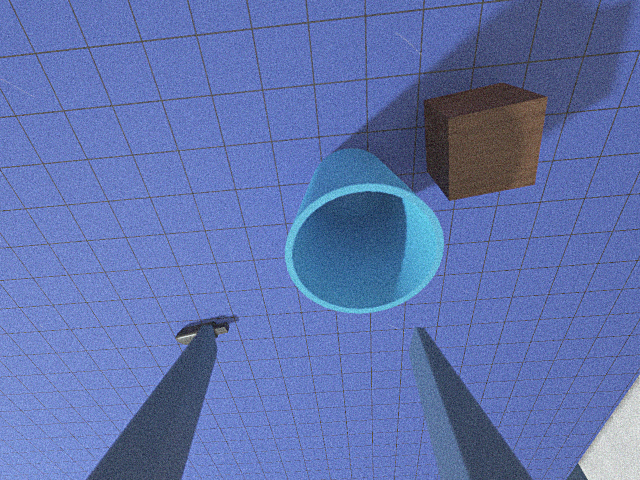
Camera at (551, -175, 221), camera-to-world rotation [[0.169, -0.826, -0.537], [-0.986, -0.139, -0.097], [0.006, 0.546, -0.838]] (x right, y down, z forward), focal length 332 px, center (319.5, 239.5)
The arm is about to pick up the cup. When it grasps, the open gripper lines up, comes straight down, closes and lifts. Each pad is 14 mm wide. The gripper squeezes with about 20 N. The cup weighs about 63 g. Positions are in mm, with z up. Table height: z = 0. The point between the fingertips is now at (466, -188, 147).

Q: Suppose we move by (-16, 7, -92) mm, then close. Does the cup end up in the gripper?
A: Yes.
